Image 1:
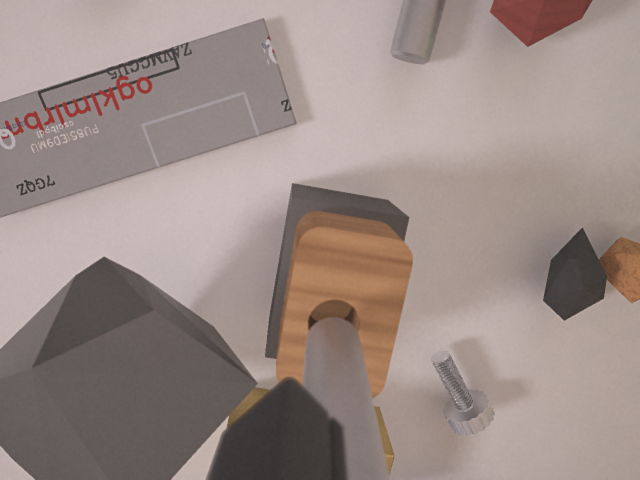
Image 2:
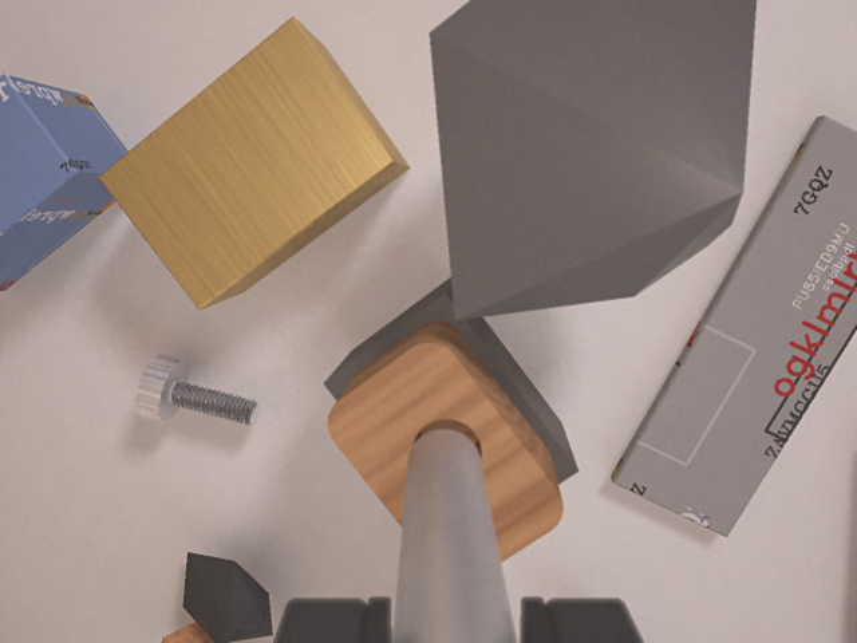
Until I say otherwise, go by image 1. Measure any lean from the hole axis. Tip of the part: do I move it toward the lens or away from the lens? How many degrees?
Toward the lens, 4°
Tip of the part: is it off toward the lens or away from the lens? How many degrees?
Away from the lens, 4°
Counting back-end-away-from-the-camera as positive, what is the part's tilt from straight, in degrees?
-4 degrees
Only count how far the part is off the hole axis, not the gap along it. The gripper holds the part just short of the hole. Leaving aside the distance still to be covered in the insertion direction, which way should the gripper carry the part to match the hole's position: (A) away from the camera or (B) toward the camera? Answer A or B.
B
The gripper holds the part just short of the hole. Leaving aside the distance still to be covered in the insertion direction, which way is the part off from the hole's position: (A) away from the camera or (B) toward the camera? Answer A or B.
A
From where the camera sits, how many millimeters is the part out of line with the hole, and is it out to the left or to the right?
1.2 mm, to the left
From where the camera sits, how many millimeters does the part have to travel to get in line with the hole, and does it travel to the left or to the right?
1.2 mm, to the right
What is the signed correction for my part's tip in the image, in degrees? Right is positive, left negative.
-3°
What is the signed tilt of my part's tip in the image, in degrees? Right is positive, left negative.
3°
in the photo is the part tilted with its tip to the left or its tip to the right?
right
